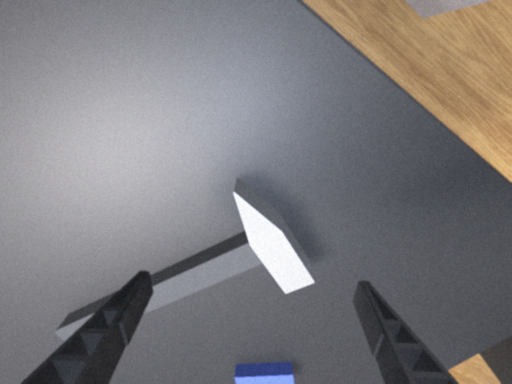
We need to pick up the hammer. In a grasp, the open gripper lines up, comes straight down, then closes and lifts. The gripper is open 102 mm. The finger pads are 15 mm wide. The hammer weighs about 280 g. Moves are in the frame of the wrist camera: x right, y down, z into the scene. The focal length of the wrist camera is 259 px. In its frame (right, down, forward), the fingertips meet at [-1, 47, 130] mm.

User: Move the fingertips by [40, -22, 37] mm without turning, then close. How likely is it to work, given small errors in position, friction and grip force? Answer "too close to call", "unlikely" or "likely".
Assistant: likely

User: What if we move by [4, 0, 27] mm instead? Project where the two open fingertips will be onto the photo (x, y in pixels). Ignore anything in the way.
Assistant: [176, 266] and [345, 273]

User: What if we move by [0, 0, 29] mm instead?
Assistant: [171, 265] and [336, 272]

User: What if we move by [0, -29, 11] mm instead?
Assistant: [159, 221] and [346, 229]

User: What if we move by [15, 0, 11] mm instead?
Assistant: [188, 274] and [375, 282]
